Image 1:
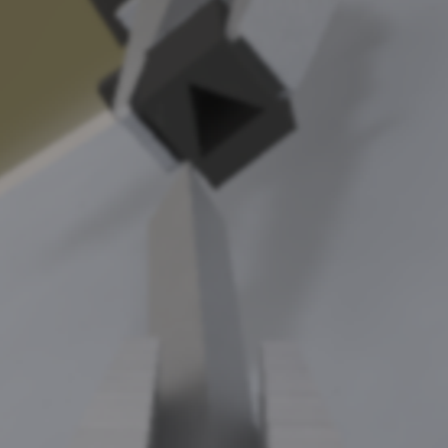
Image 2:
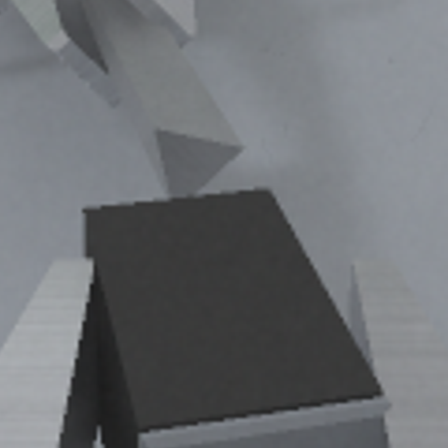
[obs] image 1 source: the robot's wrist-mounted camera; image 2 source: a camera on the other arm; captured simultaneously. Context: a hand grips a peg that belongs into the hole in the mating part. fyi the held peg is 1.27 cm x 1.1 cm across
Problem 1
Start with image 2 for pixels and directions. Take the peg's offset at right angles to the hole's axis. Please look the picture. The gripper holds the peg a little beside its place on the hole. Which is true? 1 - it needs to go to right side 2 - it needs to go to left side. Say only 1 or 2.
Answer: 2
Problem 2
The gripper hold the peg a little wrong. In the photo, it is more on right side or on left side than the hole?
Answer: Right side
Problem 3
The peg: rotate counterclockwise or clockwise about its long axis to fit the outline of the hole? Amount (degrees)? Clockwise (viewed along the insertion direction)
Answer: Counterclockwise, 41°
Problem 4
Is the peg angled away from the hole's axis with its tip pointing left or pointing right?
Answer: Right
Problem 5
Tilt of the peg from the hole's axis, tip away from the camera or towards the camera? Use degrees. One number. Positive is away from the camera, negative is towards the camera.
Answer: -1
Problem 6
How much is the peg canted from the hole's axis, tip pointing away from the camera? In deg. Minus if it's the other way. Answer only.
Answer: -1
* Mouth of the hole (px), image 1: (218, 117)
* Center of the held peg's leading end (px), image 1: (187, 203)
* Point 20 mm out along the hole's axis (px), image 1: (221, 158)
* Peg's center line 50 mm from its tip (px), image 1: (201, 385)
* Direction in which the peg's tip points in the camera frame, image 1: [-0.05, -0.35, 0.93]
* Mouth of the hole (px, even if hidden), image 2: (178, 290)
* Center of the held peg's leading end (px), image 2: (191, 163)
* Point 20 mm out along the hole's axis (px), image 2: (147, 202)
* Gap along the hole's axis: 28.4 mm
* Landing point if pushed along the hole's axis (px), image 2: (243, 279)
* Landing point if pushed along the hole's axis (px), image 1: (187, 139)
